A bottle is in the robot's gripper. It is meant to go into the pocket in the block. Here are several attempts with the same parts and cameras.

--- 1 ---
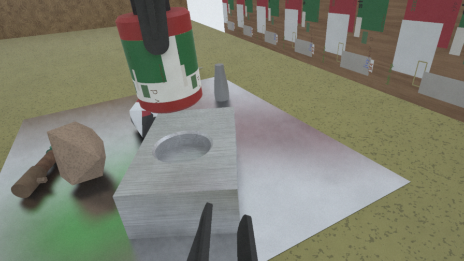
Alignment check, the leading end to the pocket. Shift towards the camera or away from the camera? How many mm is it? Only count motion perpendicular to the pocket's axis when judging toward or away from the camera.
Away, 14 mm
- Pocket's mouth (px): (182, 145)
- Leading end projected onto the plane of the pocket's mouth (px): (182, 155)
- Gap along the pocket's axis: 43 mm

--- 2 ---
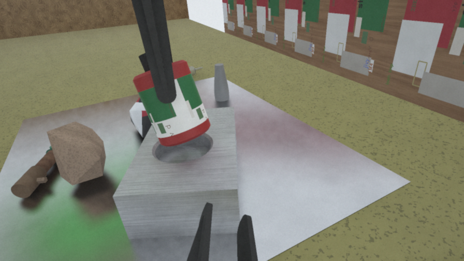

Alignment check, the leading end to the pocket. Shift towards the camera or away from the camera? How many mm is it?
0 mm
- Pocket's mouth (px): (182, 145)
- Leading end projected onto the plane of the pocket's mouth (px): (188, 144)
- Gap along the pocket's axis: 8 mm

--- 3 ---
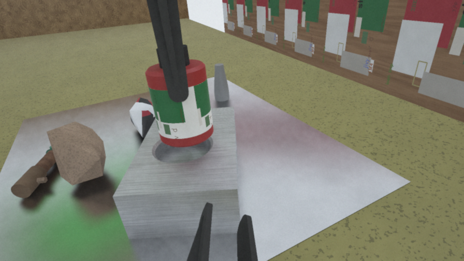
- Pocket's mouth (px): (182, 145)
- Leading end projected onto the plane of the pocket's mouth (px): (189, 144)
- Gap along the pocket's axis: 8 mm

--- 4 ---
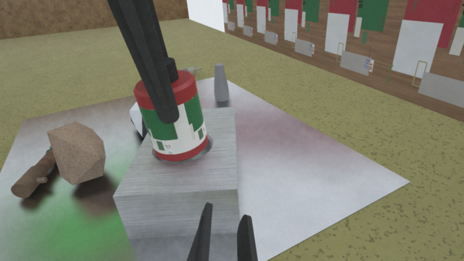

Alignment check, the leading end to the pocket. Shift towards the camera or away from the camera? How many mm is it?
Away, 4 mm
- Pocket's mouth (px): (182, 145)
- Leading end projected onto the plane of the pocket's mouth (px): (182, 148)
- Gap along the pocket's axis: 2 mm
